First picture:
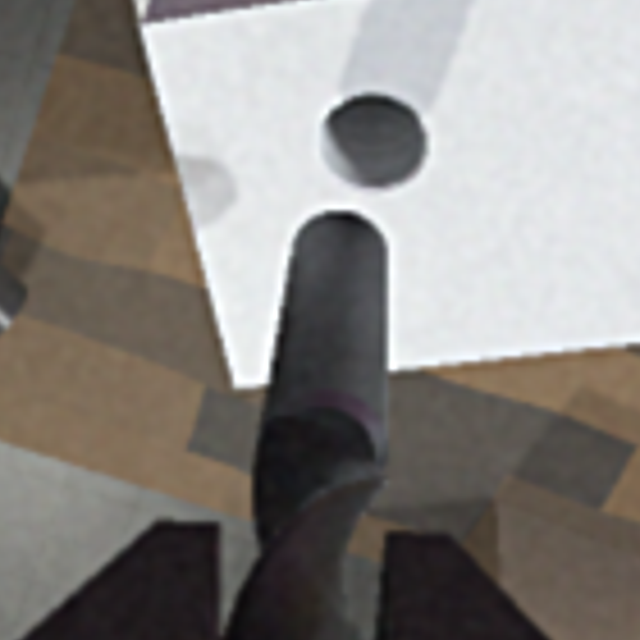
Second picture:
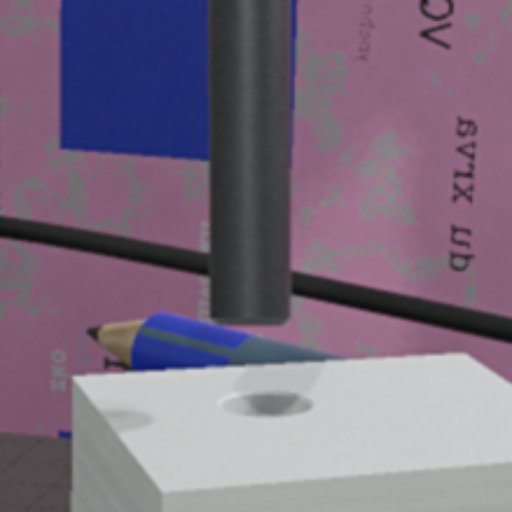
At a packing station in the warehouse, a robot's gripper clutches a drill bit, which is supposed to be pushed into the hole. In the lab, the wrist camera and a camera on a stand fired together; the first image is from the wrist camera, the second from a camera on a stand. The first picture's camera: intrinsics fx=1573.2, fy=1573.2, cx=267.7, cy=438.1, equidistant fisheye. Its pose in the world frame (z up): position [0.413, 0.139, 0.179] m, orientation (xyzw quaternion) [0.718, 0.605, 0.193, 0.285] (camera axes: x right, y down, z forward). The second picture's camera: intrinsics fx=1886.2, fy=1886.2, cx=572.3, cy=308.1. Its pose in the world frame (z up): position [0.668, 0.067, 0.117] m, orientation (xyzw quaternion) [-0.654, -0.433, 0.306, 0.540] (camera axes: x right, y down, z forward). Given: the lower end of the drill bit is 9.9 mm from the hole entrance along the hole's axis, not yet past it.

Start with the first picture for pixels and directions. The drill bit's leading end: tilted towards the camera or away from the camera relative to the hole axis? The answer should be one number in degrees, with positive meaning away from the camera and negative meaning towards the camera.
14

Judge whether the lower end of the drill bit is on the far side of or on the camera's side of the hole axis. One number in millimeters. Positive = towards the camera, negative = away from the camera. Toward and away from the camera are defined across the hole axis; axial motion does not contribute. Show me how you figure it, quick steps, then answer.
The first picture: leading end at (339, 253), hole at (371, 143)
The second picture: leading end at (250, 326), hole at (265, 403)
Let g be the gap along the axis, d the offset away from the first picture's camera, and s the offset to the right in the first picture
s ≈ -2.4 mm
In the first picture it looks 9.3 mm out along the axis: 0.49 g + 0.87 d + 0.02 s = 9.3
In the second picture it looks 8.0 mm out along the axis: 0.96 g - 0.28 d + 0.03 s = 8.0
Solving: g = 9.9 mm, d = 5.2 mm
Final answer: -5.2
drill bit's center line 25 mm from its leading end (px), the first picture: (329, 372)
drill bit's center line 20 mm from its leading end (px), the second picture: (250, 132)
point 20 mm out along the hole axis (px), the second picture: (271, 221)
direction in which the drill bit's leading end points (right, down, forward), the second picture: [0.00, 1.00, 0.00]
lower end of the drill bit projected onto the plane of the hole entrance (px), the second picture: (247, 417)
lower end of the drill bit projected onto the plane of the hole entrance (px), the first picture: (342, 192)
